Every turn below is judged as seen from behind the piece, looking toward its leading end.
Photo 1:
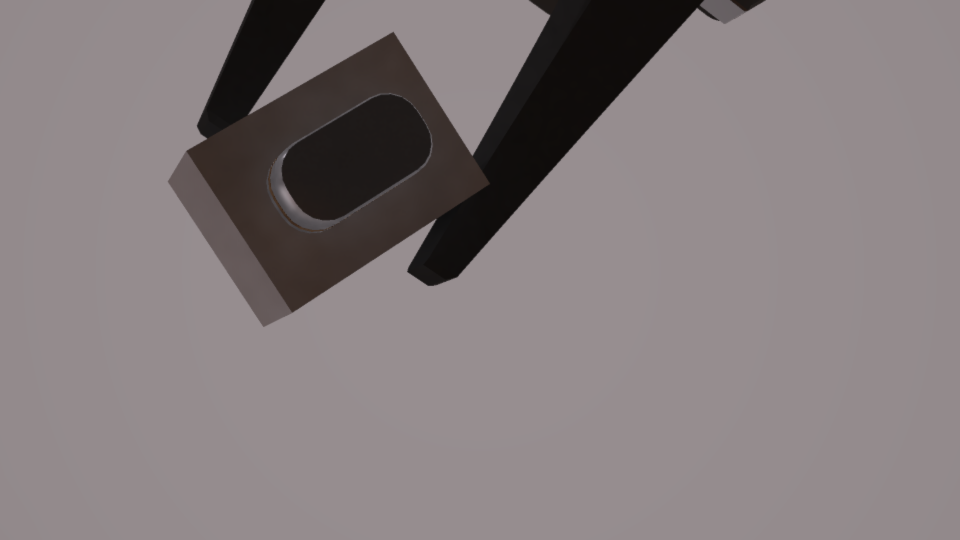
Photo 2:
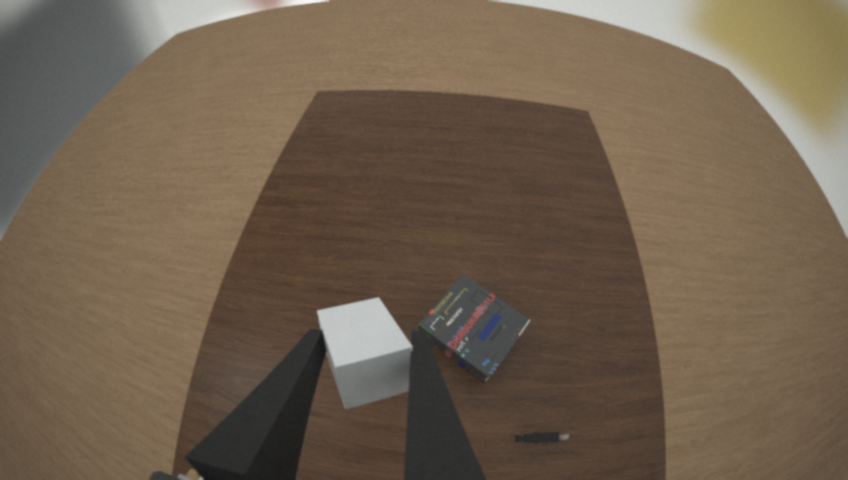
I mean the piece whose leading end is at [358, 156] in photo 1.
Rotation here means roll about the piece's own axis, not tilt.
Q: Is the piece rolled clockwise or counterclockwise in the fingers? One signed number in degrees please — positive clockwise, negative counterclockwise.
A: -24

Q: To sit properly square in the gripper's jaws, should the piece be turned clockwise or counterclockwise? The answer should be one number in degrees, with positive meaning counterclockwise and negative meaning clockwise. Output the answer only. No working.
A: -24
